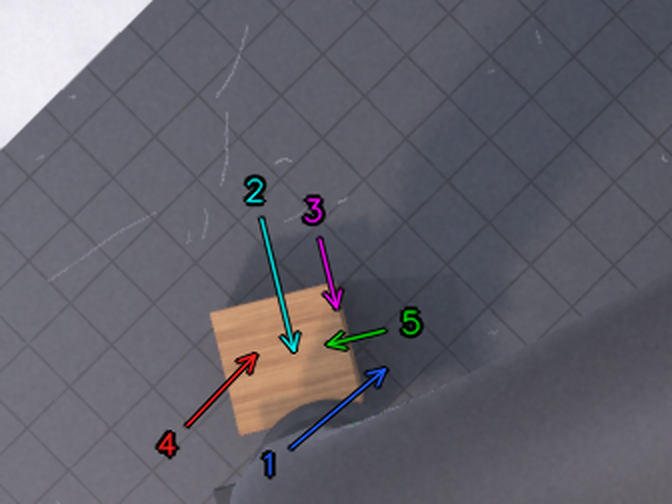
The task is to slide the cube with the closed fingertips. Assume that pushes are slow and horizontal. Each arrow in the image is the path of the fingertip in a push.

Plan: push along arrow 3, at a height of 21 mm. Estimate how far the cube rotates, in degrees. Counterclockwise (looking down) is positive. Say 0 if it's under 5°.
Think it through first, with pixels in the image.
The push goes from (319, 238) to (336, 307).
In the image, it goes mostly down.
The center of mass is at (290, 354).
The push's line passes right of the center of mass.
Pushing down, right of the center of mass, turns it clockwise.
Answer: -14
